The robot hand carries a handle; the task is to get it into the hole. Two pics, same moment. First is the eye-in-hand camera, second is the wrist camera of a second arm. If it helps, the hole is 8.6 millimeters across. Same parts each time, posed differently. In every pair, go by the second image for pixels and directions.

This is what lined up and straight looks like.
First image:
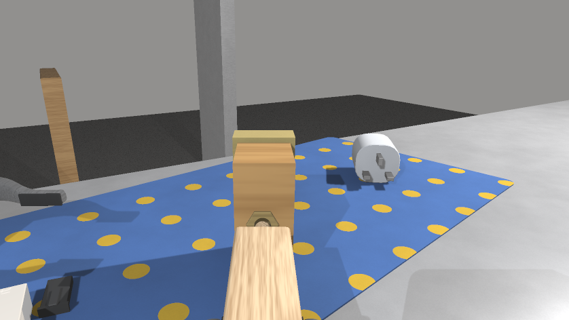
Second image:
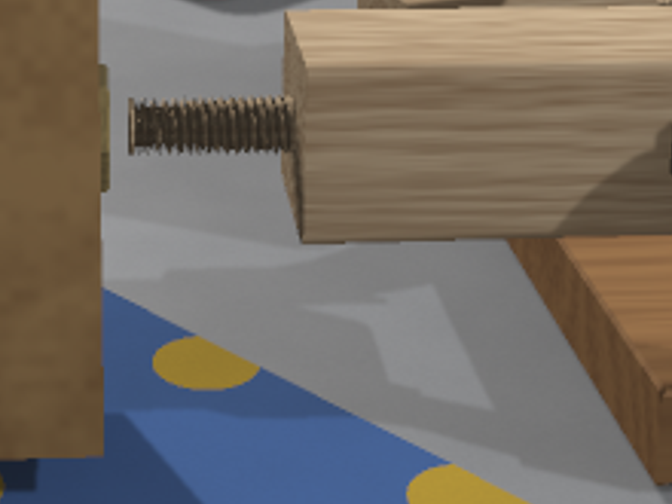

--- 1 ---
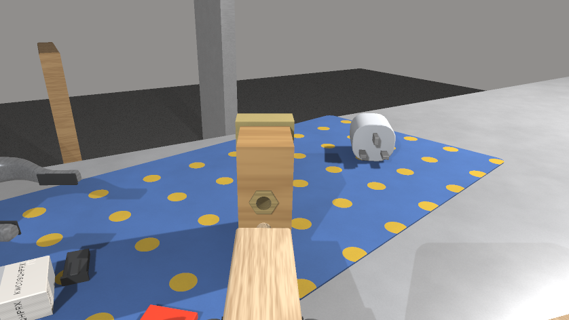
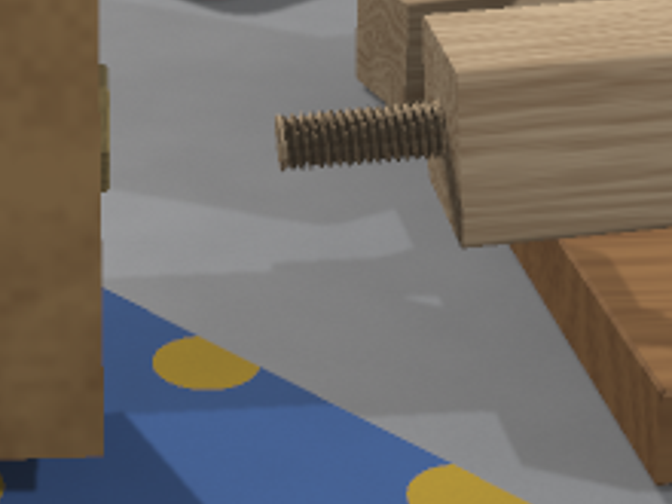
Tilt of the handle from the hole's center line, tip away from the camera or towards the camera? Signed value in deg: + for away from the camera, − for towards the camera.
+2
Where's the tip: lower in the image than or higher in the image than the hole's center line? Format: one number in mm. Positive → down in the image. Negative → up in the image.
+2.5
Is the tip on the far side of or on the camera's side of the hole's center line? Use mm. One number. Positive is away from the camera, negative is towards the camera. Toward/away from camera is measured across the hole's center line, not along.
+1.0

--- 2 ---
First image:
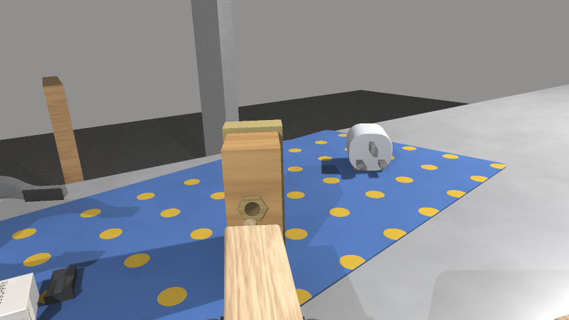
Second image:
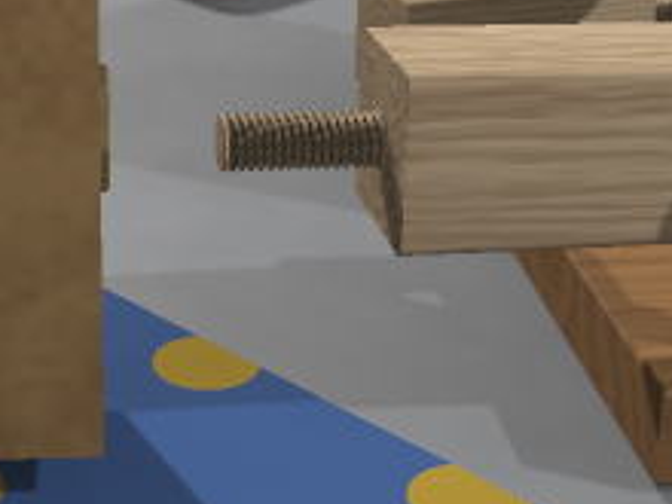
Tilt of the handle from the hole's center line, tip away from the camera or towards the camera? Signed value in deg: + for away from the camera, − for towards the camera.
-5
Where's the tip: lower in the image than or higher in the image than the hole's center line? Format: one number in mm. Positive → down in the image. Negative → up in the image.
+2.3
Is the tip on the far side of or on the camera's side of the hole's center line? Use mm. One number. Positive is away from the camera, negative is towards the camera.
-0.1
